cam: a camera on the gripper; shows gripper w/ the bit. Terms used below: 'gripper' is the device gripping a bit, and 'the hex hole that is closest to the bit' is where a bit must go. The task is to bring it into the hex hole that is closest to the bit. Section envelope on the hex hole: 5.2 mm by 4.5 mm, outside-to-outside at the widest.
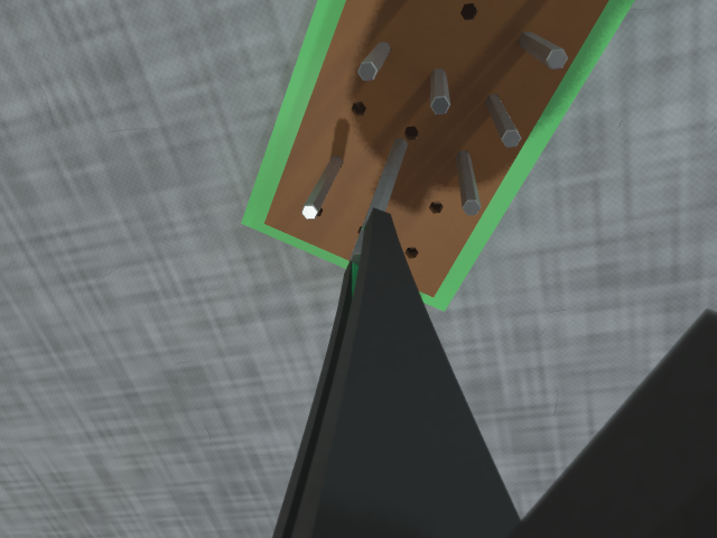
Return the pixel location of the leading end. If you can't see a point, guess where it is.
(400, 143)
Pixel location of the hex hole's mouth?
(411, 133)
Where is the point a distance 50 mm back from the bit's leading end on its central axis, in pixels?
(361, 253)
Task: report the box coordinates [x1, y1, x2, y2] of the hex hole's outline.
[404, 126, 418, 140]
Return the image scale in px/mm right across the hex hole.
3.0
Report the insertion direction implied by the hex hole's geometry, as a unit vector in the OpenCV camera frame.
[0.12, -0.46, 0.88]
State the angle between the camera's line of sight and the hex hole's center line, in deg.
13.9°
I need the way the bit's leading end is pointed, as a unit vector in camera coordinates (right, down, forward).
[0.24, -0.69, 0.68]
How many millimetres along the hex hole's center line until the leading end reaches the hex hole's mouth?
Can't tell exactly from nearly end-on: about 4 to 24 mm. A side view would help.
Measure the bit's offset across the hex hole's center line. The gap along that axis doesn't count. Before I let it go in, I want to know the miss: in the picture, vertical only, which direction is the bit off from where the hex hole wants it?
Up
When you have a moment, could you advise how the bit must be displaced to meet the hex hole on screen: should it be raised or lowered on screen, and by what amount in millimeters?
Lowered, 1.0 mm
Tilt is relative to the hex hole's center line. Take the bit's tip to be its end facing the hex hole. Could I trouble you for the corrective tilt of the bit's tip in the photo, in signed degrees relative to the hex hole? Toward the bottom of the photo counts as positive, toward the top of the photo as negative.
+16.8°
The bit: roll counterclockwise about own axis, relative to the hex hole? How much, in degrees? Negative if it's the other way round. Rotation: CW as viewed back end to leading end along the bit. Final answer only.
1.4
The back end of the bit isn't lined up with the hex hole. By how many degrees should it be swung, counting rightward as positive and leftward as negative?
+7.4°
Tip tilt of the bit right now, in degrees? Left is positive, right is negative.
-7.4°
